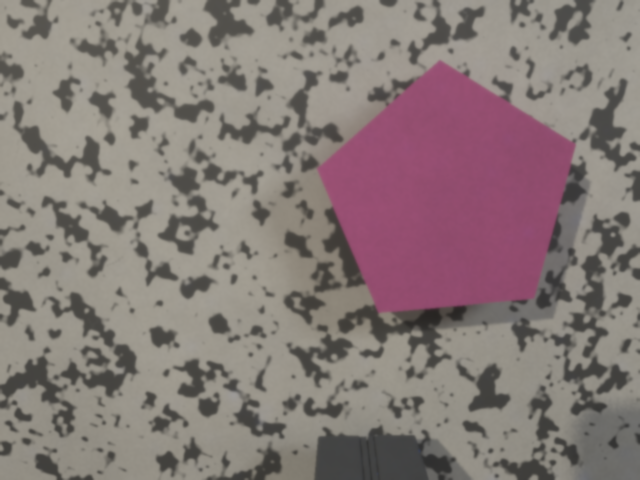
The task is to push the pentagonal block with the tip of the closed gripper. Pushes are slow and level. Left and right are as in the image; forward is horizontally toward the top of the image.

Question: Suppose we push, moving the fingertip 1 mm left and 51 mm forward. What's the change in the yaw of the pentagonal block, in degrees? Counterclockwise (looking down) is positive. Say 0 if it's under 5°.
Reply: -22

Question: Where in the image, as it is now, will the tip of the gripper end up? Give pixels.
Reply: (365, 236)

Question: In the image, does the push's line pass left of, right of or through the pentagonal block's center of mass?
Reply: Left of it
